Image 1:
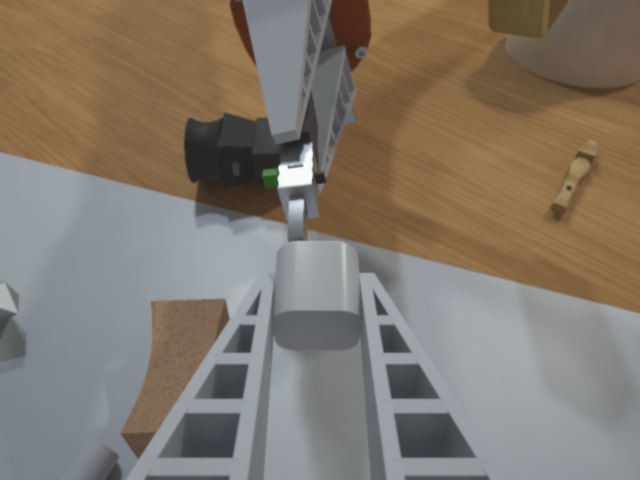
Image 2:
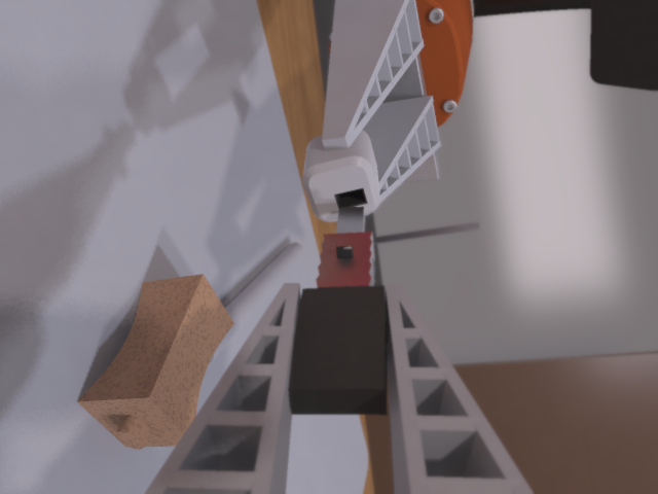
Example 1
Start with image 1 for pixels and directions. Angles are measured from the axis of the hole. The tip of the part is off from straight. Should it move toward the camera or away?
away
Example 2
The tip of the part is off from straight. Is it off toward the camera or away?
toward
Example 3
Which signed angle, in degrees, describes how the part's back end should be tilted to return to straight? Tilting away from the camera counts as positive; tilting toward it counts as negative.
-3°
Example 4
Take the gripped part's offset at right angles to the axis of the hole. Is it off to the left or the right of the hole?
left
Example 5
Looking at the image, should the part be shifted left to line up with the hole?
No
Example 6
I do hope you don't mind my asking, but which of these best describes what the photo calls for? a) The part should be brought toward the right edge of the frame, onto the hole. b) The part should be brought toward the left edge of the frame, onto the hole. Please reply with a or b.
a
